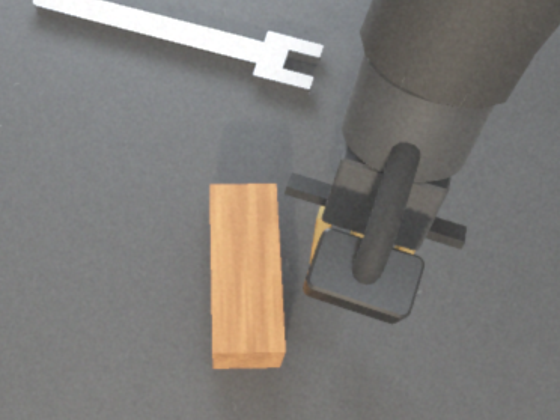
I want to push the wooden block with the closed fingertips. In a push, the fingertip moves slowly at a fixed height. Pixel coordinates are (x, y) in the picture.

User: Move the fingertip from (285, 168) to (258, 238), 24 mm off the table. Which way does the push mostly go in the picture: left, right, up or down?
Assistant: down

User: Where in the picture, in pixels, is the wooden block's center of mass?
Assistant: (244, 275)

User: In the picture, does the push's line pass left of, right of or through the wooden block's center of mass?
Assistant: Through it

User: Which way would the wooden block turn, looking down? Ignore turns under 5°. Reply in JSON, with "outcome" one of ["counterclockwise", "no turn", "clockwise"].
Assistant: {"outcome": "no turn"}
